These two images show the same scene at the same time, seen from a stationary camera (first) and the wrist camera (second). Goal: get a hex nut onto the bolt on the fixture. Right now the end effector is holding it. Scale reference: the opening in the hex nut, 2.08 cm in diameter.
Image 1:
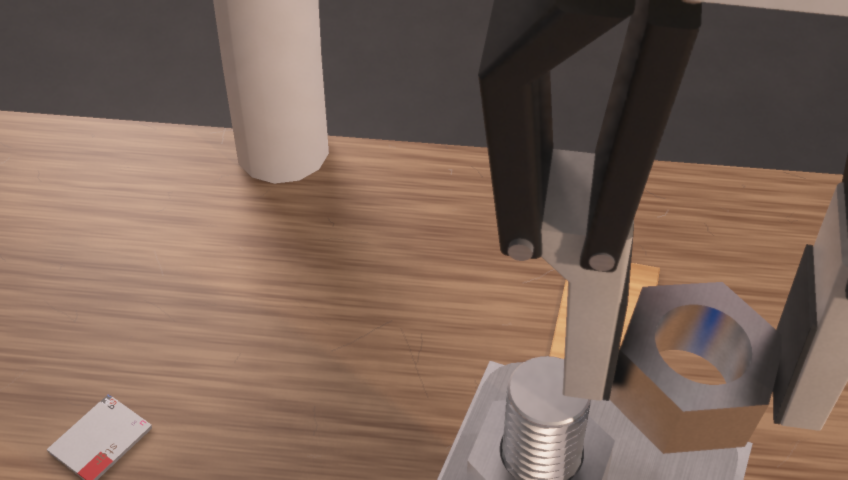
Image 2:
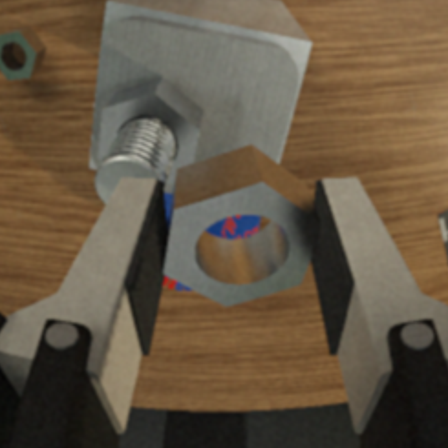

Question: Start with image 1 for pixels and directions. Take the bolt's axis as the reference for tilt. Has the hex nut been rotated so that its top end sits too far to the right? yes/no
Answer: yes
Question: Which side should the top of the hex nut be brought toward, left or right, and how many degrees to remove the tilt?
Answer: Left, 6°
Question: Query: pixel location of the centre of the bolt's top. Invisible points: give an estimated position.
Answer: (549, 388)
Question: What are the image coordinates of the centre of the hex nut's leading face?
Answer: (682, 388)
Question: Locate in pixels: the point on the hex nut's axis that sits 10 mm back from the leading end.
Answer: (694, 362)
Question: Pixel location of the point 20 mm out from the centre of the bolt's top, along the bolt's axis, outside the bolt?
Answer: (556, 336)
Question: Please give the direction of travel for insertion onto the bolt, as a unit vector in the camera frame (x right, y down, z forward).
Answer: [0.00, 0.66, 0.75]
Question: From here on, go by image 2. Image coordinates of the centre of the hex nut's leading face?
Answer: (235, 207)
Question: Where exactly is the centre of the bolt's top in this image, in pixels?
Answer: (127, 188)
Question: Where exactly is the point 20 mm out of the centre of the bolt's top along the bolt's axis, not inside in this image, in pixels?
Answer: (108, 233)
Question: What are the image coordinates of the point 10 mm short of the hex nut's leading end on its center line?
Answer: (239, 232)
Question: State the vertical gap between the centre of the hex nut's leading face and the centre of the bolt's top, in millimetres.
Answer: 7
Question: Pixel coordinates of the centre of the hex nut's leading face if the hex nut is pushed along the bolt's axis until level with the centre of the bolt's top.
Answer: (235, 192)
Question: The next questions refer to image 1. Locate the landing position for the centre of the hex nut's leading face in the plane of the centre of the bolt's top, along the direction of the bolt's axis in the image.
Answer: (677, 406)
